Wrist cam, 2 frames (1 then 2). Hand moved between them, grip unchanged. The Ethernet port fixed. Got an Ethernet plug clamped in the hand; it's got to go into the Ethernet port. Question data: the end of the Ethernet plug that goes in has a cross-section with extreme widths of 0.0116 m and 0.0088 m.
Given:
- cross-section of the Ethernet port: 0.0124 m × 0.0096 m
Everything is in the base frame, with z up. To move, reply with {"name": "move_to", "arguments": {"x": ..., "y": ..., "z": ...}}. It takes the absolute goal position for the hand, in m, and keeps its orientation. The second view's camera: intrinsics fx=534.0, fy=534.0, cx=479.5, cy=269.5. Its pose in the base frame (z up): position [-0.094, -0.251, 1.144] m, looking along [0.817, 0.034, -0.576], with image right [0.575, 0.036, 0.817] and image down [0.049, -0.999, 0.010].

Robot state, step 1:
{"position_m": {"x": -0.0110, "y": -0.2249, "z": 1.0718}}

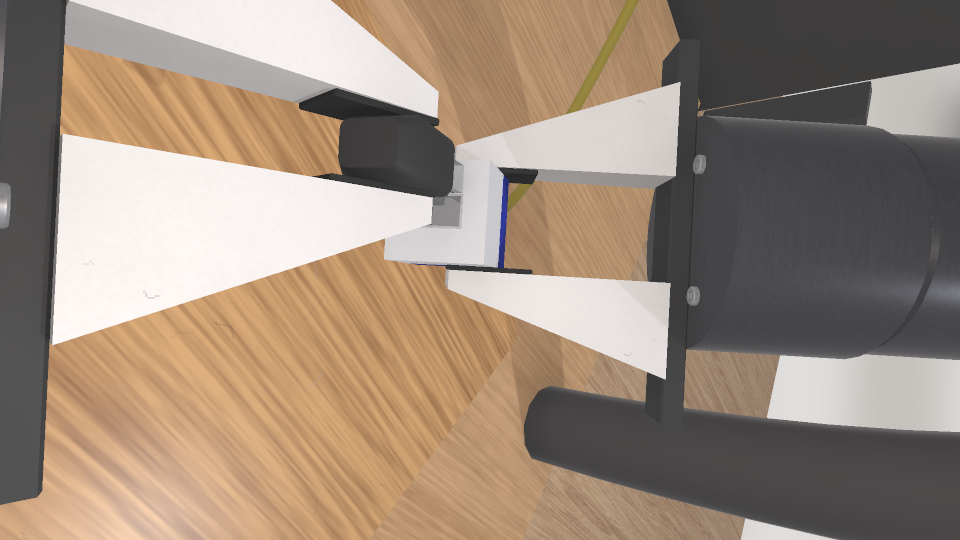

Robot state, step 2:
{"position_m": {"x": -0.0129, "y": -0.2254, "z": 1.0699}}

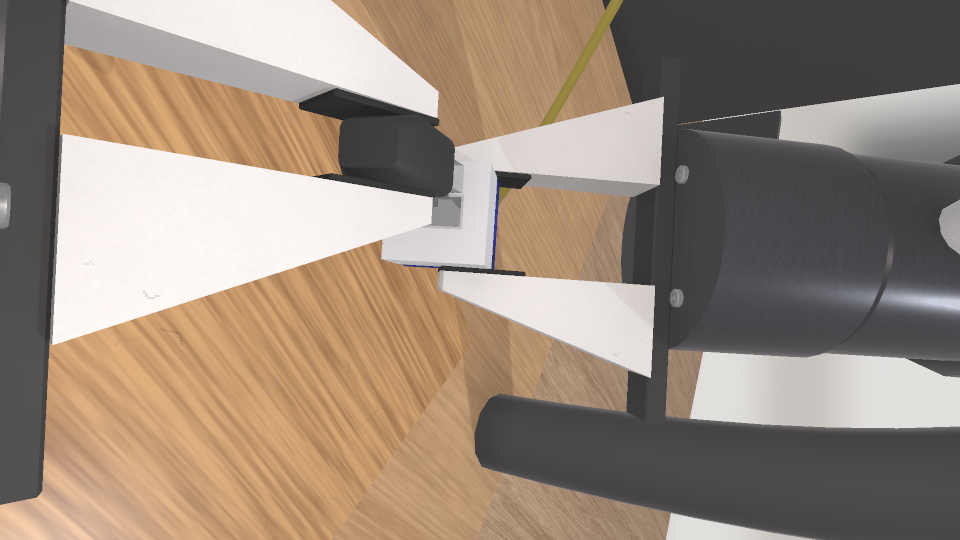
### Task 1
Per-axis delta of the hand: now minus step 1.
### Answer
{"x": -0.0019, "y": -0.0005, "z": -0.0019}
